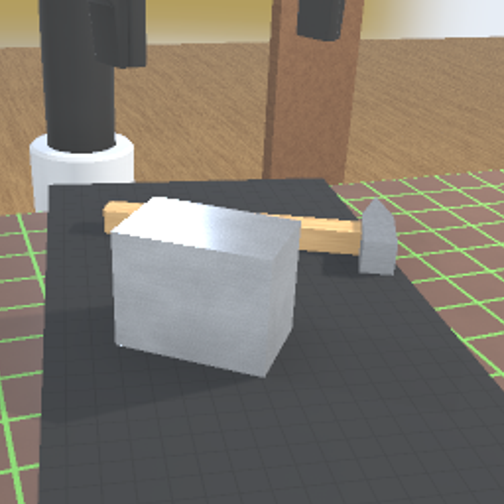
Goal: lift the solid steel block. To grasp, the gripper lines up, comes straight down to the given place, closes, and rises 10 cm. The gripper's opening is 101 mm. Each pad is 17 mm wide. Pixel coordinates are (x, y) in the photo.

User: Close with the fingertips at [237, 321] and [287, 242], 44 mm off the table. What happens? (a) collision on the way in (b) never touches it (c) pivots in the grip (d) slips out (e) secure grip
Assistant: c
